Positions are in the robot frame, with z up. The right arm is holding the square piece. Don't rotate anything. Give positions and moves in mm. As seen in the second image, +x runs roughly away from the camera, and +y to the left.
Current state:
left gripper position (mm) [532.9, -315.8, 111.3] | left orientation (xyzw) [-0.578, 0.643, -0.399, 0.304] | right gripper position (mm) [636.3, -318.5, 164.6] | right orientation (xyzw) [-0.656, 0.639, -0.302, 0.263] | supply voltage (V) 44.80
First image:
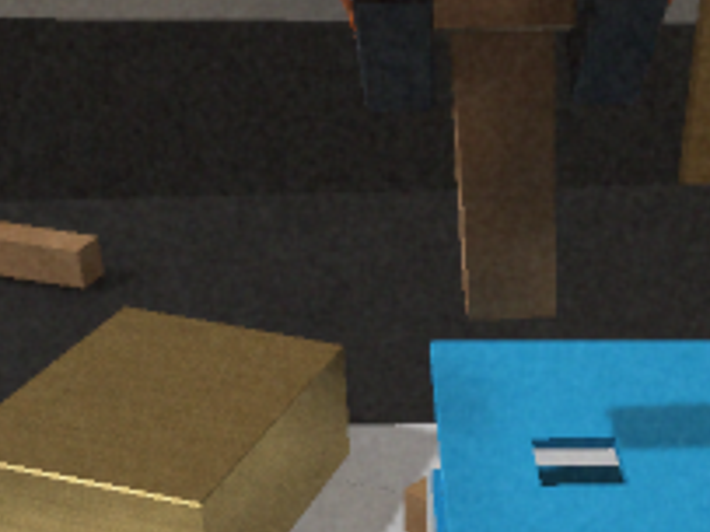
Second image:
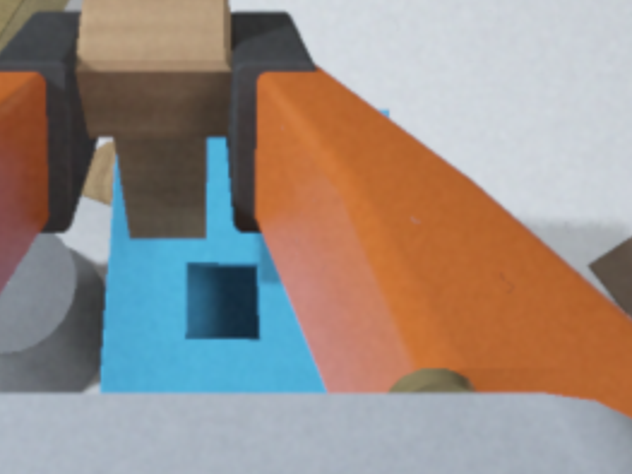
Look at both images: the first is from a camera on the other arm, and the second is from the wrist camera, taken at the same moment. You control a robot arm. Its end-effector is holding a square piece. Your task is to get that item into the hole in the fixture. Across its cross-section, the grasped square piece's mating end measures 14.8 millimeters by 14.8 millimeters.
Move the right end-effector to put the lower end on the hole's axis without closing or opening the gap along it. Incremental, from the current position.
[-10.3, -12.7, 0.0]
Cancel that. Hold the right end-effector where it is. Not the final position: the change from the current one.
[0.0, 0.0, 0.0]
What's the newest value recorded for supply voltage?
44.80 V
